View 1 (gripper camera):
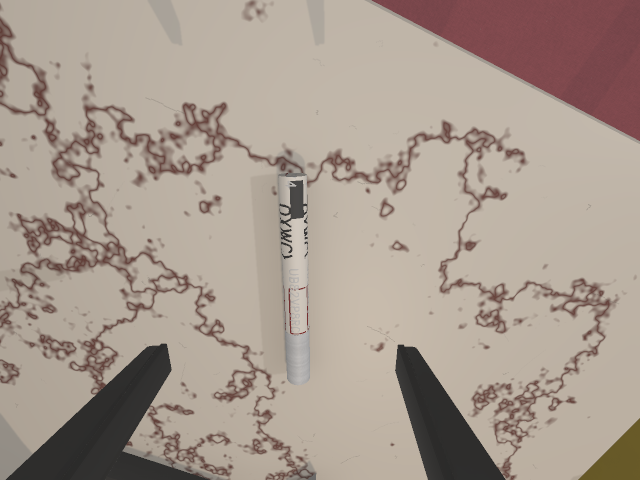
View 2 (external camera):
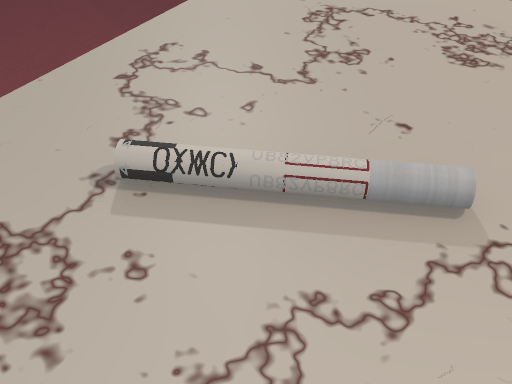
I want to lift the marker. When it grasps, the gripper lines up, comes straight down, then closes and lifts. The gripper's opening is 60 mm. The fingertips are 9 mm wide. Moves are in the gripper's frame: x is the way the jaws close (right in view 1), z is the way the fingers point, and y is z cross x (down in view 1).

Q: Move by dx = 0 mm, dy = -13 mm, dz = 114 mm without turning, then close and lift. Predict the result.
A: It's held firmly, and lifts cleanly.

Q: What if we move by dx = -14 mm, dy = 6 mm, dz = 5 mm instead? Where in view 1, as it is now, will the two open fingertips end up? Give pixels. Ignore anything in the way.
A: (132, 360) and (342, 361)

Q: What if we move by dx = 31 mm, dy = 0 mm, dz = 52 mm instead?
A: (299, 272) and (443, 273)

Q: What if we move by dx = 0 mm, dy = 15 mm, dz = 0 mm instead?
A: (178, 400) and (391, 400)
